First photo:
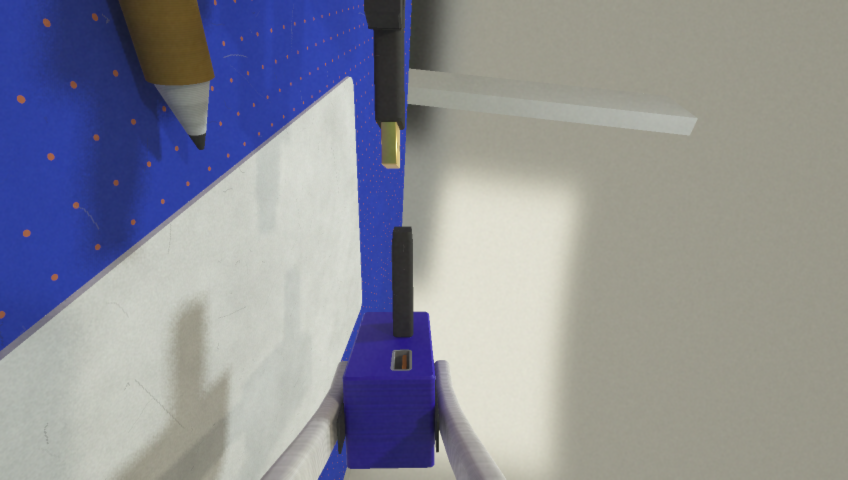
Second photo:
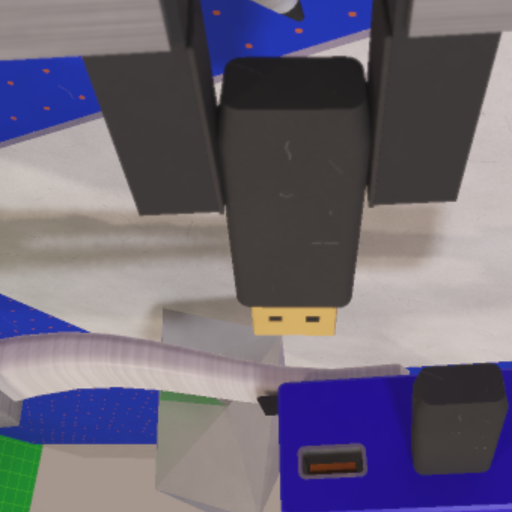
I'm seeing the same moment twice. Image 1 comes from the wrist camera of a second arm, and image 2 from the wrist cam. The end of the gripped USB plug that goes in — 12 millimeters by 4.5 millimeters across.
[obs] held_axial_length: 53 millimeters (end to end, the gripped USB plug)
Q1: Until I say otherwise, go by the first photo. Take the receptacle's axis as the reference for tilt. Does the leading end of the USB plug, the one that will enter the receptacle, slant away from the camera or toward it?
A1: toward
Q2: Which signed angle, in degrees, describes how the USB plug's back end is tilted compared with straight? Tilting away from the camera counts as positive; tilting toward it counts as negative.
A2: +6°
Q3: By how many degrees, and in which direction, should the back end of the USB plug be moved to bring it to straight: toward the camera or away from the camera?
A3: 6°, toward the camera
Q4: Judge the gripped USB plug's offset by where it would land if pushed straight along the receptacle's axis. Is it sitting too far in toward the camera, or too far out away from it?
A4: Too far in toward the camera
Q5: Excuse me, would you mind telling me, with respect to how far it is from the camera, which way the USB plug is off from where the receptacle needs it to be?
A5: Too near the camera
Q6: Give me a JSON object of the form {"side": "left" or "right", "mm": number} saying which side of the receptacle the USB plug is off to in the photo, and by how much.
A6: {"side": "left", "mm": 2.4}
